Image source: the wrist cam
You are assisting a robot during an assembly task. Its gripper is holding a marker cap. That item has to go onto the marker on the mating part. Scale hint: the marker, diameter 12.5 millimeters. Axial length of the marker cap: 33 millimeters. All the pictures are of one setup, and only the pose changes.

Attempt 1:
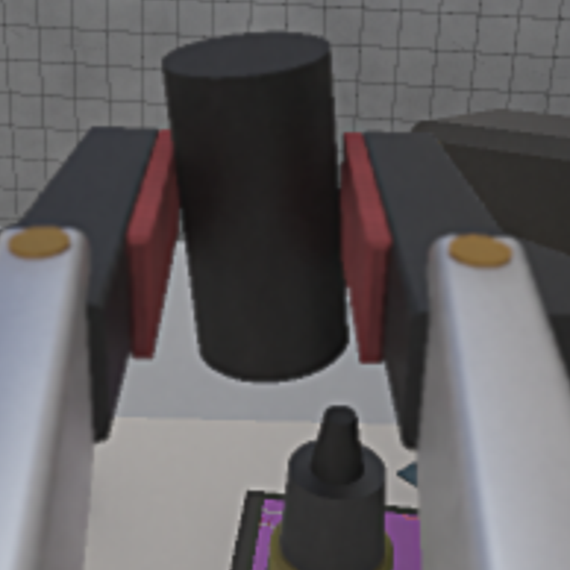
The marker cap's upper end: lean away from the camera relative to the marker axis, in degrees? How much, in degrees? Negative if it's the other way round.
-1

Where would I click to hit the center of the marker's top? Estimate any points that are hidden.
(340, 414)

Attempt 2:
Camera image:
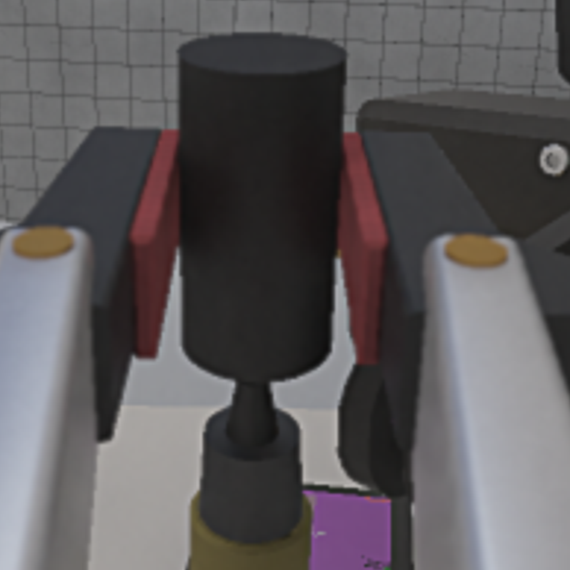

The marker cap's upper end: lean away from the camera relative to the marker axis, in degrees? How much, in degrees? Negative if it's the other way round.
0

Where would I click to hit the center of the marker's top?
(253, 377)

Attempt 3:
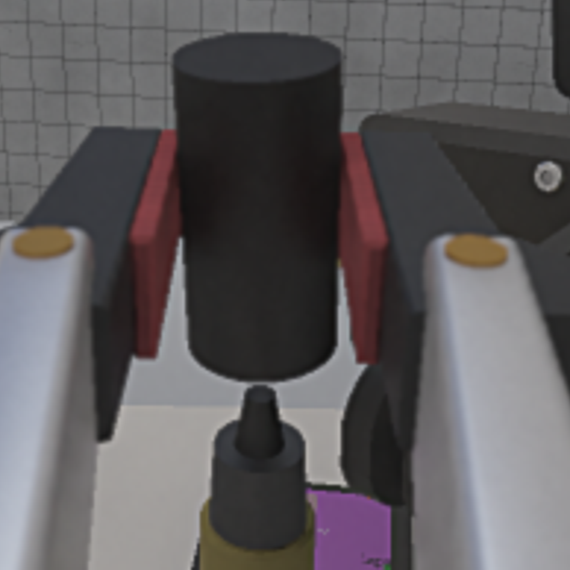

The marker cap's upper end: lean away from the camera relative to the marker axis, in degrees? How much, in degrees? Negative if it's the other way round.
-2

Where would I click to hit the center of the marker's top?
(260, 393)

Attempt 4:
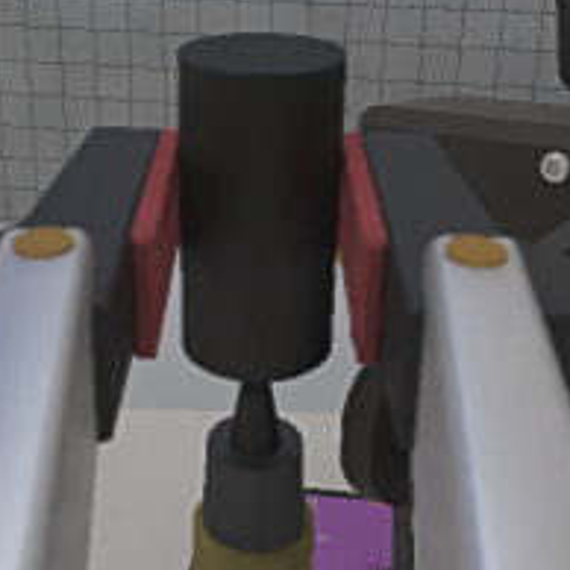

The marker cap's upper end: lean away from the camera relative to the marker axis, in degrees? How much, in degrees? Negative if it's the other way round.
0

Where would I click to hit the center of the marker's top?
(255, 387)

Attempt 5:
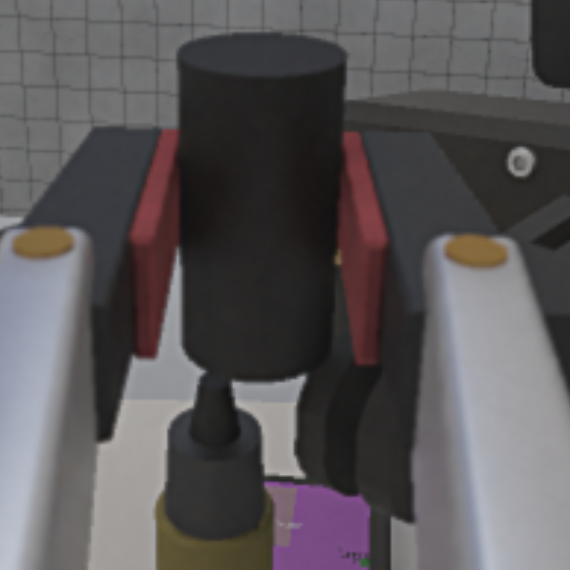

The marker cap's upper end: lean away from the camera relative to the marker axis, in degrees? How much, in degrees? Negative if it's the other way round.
0

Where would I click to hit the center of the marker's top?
(214, 379)

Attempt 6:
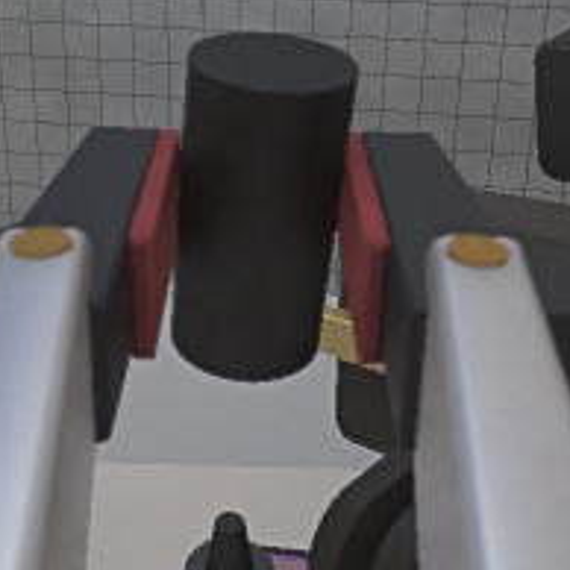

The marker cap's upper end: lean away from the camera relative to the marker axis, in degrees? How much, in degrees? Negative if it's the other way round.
-5

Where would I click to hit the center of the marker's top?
(229, 521)

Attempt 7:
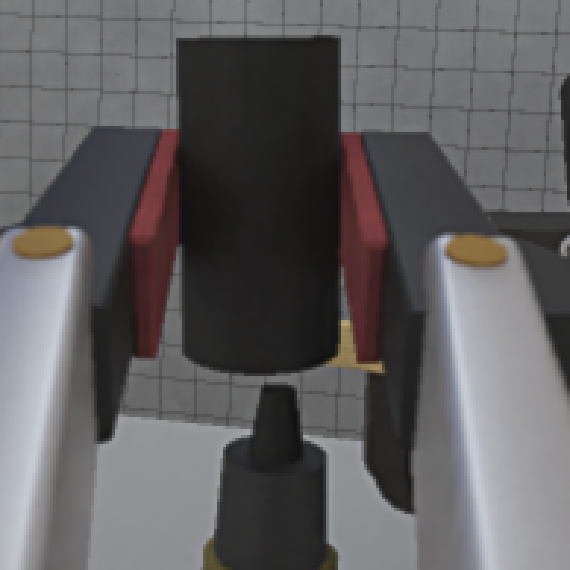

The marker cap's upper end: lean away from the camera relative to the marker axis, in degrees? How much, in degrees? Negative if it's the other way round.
-1

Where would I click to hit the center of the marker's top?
(278, 388)

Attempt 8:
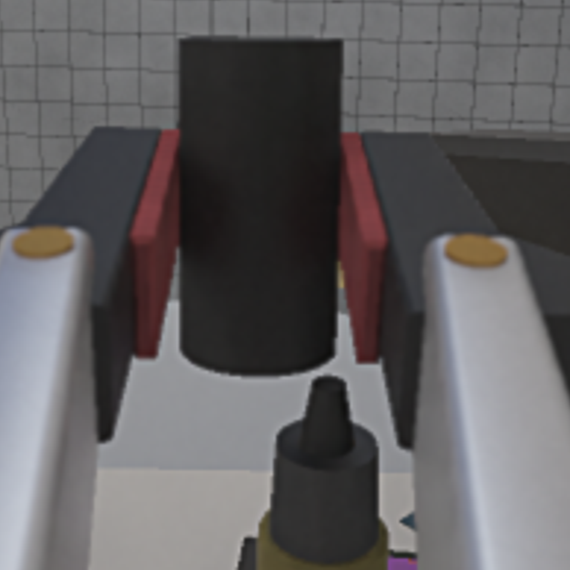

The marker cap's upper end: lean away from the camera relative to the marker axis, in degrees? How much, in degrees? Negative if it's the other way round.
7

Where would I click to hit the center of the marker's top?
(328, 383)
